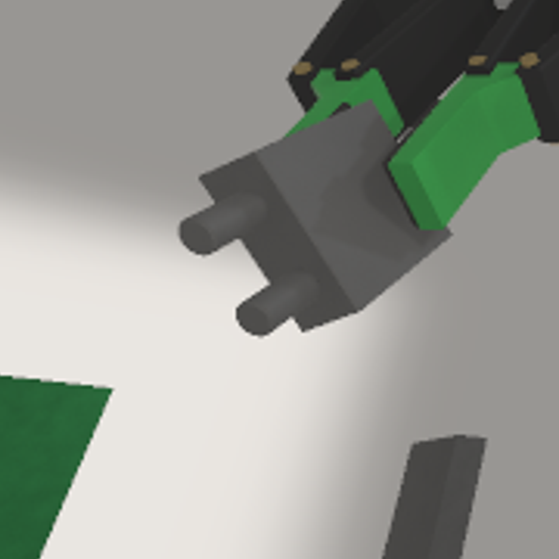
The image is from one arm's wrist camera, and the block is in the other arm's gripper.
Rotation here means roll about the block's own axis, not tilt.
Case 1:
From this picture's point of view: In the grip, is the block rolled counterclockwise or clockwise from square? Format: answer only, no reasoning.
counterclockwise
